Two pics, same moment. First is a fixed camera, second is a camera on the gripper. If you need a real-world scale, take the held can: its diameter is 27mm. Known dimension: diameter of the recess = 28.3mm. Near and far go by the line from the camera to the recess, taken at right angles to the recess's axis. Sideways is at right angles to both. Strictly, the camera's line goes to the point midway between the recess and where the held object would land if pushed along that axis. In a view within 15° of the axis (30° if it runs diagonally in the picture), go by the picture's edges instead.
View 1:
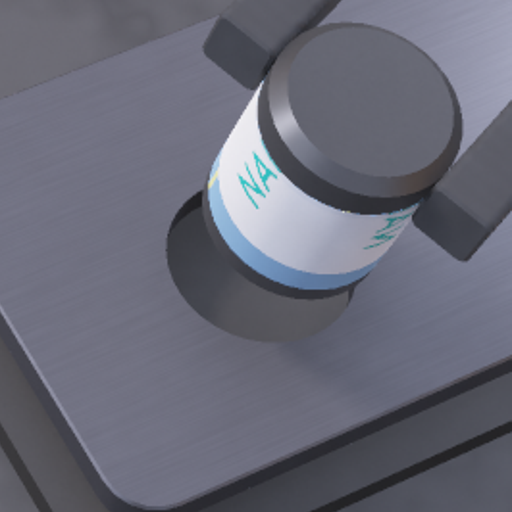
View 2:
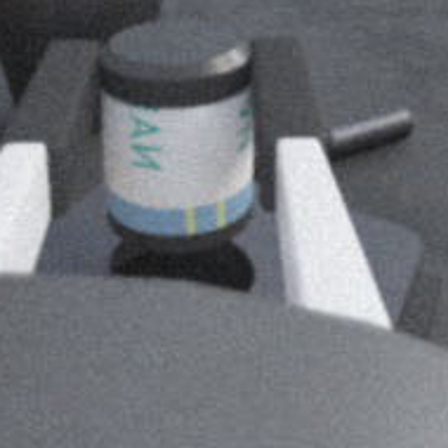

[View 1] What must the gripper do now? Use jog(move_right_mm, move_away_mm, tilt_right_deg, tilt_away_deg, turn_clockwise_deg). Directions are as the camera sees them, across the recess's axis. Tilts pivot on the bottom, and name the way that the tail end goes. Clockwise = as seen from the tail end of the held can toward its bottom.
jog(-1.8, -1.0, -7, 2, 0)
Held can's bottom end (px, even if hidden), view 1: (289, 220)
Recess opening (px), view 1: (261, 258)
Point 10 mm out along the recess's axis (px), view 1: (274, 223)
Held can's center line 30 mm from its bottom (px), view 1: (356, 122)
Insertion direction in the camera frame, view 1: [-0.04, 0.60, 0.80]
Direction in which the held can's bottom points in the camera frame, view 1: [-0.14, 0.53, 0.84]
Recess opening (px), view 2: (182, 266)
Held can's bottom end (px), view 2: (180, 221)
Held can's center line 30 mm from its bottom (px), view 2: (175, 72)
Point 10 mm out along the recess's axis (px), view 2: (187, 220)
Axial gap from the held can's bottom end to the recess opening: 10.5 mm
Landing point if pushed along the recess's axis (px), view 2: (174, 269)
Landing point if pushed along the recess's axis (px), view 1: (274, 258)
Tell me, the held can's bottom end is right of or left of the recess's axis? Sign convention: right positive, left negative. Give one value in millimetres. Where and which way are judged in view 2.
-1.4
